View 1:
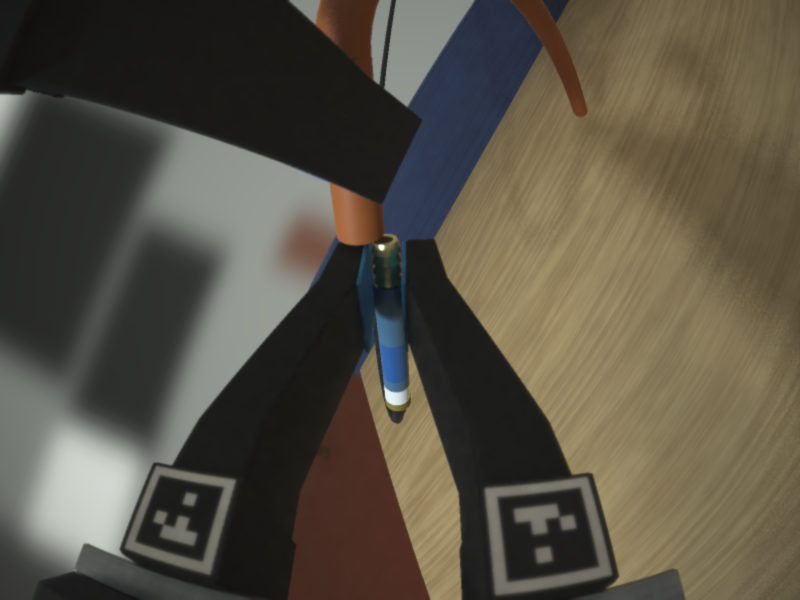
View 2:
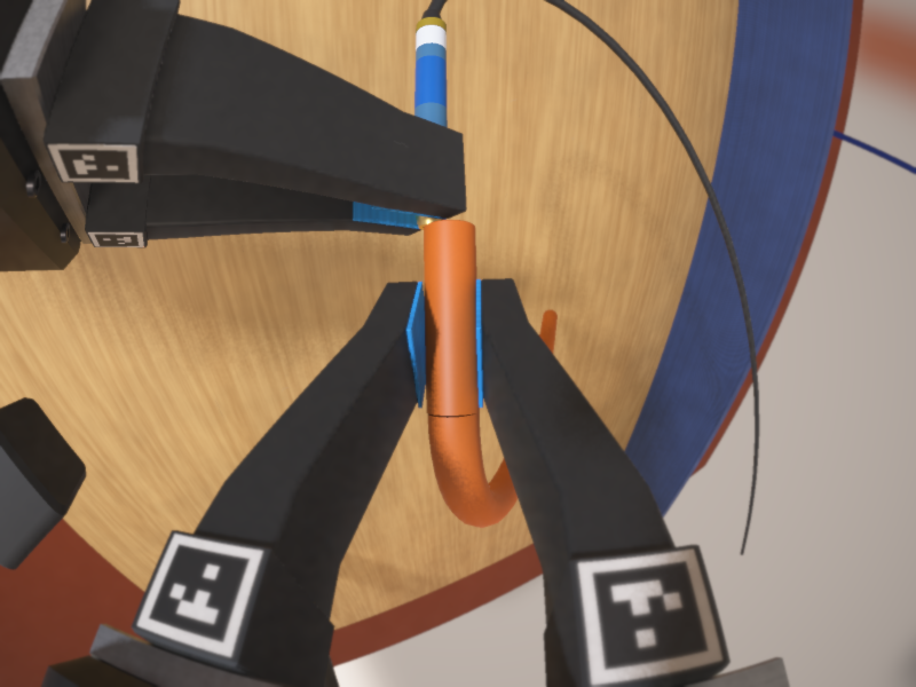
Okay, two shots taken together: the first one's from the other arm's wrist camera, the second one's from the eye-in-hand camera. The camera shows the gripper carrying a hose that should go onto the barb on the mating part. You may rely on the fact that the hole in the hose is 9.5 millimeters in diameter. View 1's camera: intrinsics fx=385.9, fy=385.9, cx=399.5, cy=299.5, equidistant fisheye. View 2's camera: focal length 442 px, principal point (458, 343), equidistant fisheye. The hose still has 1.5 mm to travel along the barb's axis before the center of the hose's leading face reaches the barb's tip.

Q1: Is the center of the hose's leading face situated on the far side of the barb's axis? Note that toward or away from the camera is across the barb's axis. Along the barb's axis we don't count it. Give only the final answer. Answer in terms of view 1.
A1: yes
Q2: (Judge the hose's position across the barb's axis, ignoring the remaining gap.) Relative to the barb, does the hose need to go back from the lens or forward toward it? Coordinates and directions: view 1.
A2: Forward toward the lens, 2.0 mm.
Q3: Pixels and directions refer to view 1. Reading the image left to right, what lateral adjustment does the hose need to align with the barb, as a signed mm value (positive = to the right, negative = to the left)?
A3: +6.9 mm
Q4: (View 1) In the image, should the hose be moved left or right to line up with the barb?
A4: Right
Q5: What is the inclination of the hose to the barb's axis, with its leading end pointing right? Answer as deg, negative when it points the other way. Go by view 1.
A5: 0
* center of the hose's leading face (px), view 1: (360, 233)
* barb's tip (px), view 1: (385, 239)
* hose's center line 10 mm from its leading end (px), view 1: (357, 202)
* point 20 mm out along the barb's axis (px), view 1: (380, 174)
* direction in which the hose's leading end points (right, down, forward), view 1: [0.05, 0.79, 0.61]
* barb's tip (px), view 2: (431, 227)
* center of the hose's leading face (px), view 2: (449, 227)
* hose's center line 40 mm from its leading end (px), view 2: (452, 375)
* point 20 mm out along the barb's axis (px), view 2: (432, 296)
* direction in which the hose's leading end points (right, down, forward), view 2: [-0.02, -1.00, 0.03]
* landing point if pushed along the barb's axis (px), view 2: (449, 221)
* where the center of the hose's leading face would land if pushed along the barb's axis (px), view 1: (361, 238)
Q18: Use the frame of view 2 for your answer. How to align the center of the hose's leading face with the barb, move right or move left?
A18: left
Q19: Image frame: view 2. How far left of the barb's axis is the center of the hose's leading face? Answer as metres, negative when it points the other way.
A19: -0.0051
